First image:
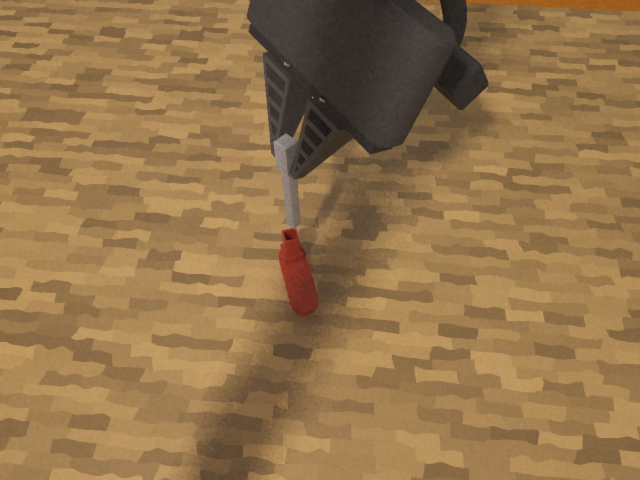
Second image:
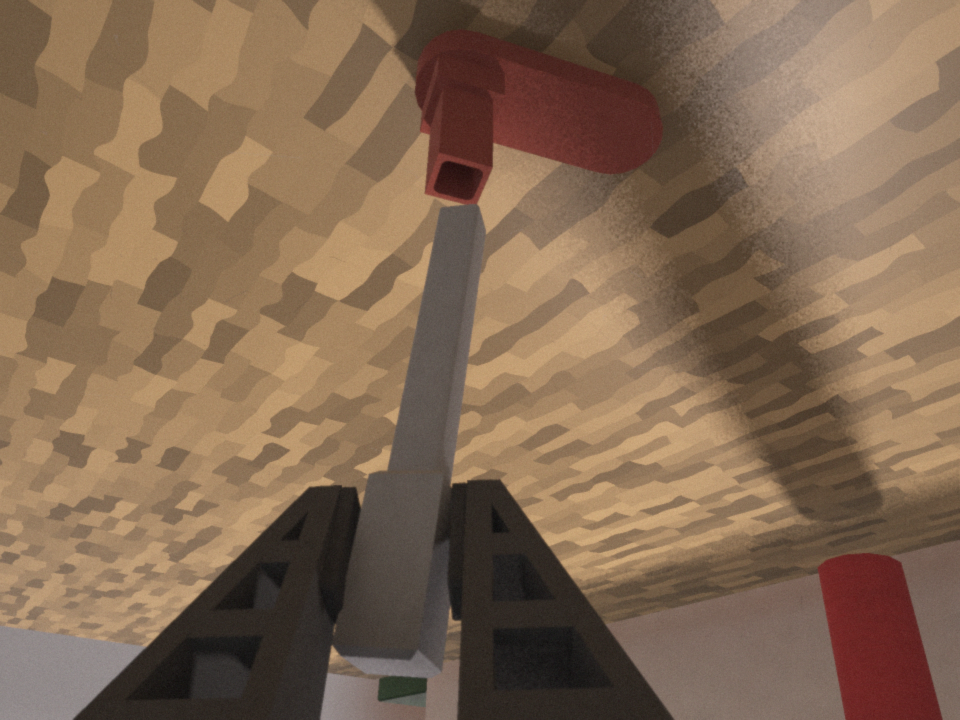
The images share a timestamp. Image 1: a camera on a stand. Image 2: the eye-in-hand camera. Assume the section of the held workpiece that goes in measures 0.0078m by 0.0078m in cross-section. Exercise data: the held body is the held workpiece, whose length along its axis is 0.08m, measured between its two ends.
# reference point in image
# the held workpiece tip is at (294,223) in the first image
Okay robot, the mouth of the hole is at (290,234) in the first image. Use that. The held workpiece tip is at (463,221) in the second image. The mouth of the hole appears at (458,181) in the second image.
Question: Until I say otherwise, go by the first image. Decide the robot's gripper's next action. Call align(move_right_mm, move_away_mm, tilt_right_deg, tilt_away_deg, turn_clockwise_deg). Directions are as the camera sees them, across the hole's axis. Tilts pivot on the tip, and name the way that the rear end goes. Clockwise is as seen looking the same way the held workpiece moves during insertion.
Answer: align(-3.4, 0.0, 1, -5, 31)

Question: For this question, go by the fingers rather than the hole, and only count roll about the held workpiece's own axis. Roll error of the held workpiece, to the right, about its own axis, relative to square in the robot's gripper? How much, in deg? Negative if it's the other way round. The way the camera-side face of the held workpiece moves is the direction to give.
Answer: 10

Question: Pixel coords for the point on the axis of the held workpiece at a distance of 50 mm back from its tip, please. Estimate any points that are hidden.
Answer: (289,175)

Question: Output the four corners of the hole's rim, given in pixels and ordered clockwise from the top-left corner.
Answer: (283,231), (294,228), (297,238), (285,240)

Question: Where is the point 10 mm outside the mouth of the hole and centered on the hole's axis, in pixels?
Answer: (289,227)

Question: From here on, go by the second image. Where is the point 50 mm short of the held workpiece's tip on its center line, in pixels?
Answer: (423,451)

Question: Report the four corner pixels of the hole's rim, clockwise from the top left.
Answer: (443,159), (485,170), (471,201), (431,191)

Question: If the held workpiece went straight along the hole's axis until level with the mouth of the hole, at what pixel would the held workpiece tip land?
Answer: (465,169)

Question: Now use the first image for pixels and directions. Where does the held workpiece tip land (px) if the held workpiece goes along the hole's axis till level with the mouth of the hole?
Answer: (294,234)

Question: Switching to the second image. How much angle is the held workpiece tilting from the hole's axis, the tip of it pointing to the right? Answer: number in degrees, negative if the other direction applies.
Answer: 5

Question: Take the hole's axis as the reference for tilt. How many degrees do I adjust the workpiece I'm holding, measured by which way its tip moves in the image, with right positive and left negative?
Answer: -5°
